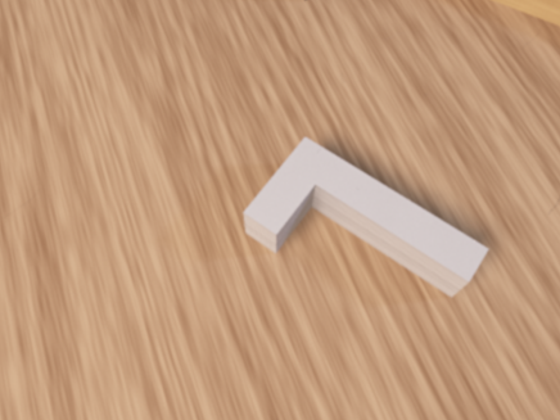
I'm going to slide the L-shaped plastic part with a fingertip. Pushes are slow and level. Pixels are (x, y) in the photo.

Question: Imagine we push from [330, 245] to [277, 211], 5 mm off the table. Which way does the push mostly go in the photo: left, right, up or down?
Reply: left

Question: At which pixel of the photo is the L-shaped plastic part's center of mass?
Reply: [353, 214]

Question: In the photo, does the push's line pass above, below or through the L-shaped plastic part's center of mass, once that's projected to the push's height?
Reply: Below it

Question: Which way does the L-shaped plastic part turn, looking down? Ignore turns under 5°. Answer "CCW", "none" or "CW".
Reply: CW
